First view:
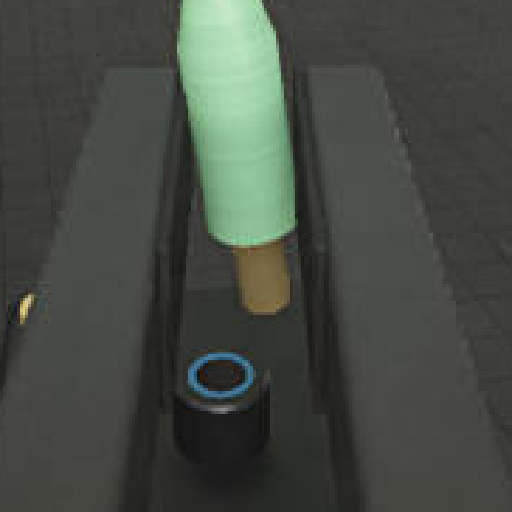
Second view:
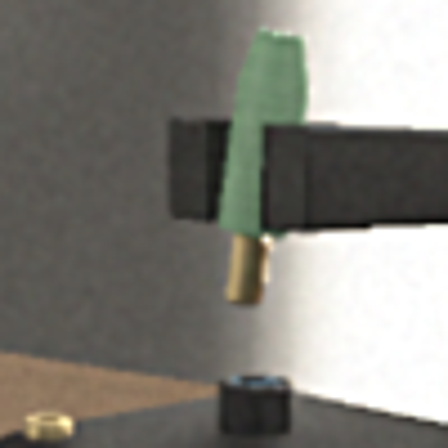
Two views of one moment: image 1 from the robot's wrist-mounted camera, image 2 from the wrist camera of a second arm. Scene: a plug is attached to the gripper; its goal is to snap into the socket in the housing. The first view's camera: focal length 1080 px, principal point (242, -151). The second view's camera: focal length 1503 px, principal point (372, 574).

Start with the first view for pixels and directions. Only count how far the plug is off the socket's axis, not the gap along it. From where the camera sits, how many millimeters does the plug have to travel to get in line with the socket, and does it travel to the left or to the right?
5.3 mm, to the left

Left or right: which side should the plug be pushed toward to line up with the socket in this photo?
left

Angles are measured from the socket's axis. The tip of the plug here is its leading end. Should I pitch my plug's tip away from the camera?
No.

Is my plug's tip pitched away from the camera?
Yes.

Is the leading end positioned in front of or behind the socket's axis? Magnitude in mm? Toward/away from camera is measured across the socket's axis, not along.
in front, 2.1 mm

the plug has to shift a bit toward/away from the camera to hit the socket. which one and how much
away, 2.1 mm

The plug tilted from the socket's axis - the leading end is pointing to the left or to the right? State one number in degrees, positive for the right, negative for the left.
8
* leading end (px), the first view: (267, 303)
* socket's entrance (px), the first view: (221, 374)
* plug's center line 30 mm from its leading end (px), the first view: (228, 57)
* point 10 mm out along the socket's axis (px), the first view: (219, 296)
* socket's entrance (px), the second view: (255, 380)
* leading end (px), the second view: (243, 304)
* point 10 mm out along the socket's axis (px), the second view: (256, 312)
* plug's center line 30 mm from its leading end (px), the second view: (272, 97)
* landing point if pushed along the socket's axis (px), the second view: (242, 373)
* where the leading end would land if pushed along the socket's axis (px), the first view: (267, 386)

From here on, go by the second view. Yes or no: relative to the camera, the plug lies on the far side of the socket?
Yes

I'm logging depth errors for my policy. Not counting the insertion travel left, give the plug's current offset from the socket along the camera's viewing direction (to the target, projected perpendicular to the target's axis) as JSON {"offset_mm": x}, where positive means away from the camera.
{"offset_mm": 5.3}
